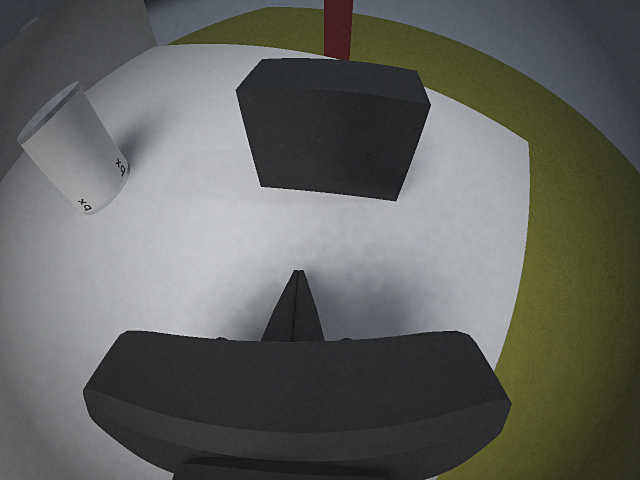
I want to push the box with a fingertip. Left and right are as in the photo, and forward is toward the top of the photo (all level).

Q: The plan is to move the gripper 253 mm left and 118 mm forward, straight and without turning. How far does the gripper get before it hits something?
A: About 199 mm

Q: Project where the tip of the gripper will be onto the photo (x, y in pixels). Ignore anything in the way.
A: (89, 166)

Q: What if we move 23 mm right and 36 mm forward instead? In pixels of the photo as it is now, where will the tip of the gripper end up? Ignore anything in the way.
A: (339, 220)
